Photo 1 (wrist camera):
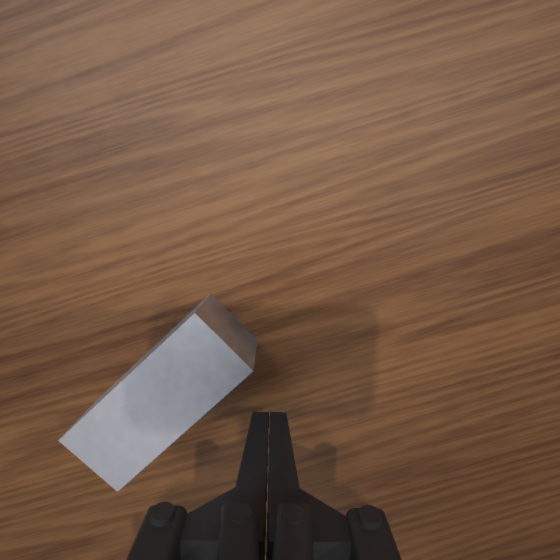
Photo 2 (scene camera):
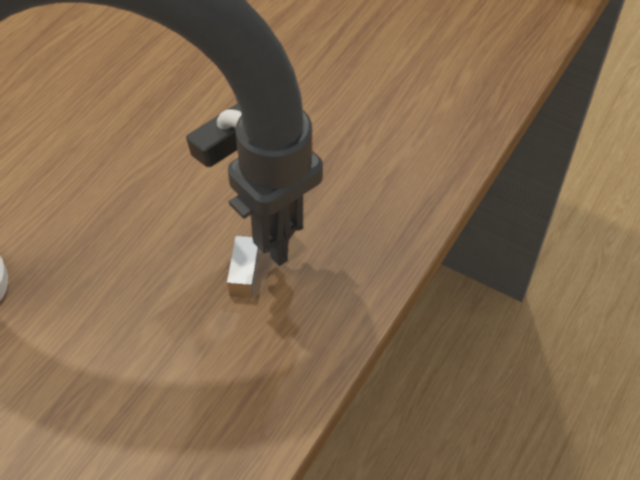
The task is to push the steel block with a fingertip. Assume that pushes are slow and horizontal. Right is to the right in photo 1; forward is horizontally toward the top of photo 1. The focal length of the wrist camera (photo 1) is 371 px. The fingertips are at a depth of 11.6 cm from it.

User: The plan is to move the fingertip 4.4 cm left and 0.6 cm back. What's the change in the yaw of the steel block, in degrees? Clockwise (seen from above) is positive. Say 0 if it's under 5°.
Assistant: 19
